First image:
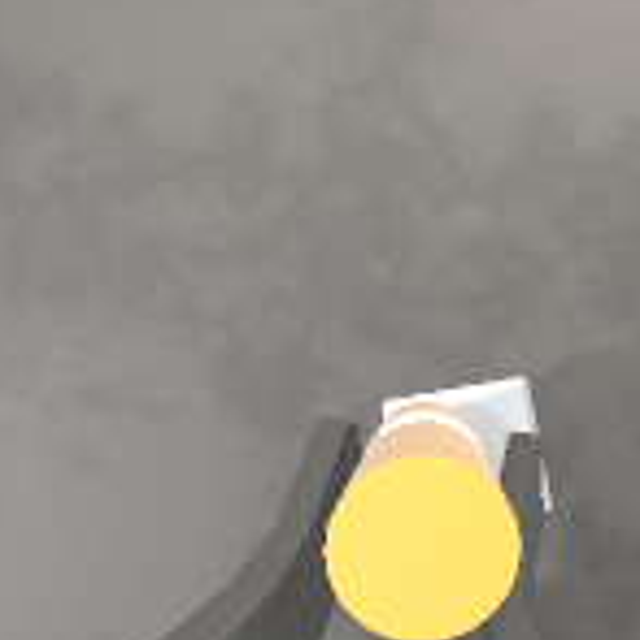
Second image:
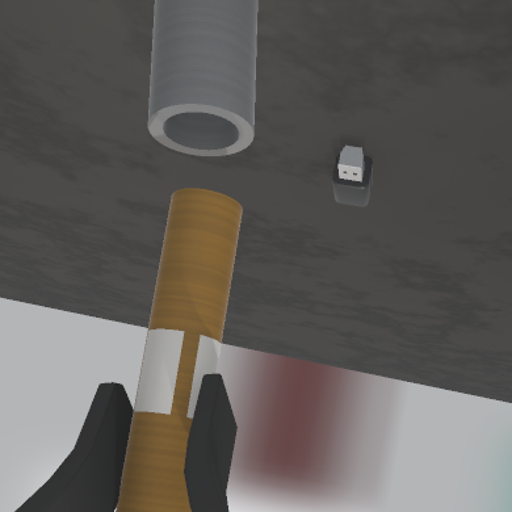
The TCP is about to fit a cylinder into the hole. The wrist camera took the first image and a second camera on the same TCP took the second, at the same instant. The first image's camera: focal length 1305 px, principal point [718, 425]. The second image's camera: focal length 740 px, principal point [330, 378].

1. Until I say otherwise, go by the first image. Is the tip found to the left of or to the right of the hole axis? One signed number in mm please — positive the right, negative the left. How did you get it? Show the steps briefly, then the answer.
Tip at [425, 451], hole at [434, 480]
Gap along the axis ≈ 12.4 mm
Pushed straight in, it lands at [435, 445]
Its miss has a component of 1.8 px to the right
Scale that way ≈ 7.0 px/mm
Offset = 1.8 / 7.0 = 0.3 mm
Answer: 0.3
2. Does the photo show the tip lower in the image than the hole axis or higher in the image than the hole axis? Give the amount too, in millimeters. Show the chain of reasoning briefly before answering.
Tip at [425, 451], hole at [434, 480]
Gap along the axis ≈ 12.4 mm
Pushed straight in, it lands at [435, 445]
Its miss has a component of 34.7 px toward the top of the picture
Scale that way ≈ 6.82 px/mm
Offset = 34.7 / 6.82 = 5.1 mm
Answer: 5.1 mm higher
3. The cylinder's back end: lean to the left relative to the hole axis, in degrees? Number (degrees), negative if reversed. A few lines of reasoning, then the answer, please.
Tip at [425, 451]
50 mm back along its center line: [424, 493]
If it were straight, that would be at [361, 485]
The difference has a component of 62.5 px to the right
At about 10.4 px/mm, that's 62.5 / 10.4 = 6.0 mm
Its back end leans asin(6.0 / 50) = 7° that way, so its tip points to the left
Answer: -7
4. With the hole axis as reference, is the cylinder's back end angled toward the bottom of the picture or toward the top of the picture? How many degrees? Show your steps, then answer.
Tip at [425, 451]
50 mm back along its center line: [424, 493]
If it were straight, that would be at [361, 485]
The difference has a component of 9.3 px toward the bottom of the picture
At about 10.09 px/mm, that's 9.3 / 10.09 = 0.9 mm
Its back end leans asin(0.9 / 50) = 1° that way, so its tip points toward the top of the picture
Answer: 1° down
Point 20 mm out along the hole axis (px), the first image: [416, 494]
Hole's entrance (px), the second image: [201, 131]
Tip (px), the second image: [207, 203]
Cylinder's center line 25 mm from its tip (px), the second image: [186, 327]
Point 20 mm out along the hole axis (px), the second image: [197, 231]
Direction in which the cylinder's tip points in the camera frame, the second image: [0.13, -0.98, 0.17]
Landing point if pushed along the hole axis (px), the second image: [209, 144]
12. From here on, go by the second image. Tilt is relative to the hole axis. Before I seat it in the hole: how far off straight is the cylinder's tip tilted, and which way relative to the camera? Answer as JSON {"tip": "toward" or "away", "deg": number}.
{"tip": "toward", "deg": 2}
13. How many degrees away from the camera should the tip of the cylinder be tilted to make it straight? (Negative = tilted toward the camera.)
2°
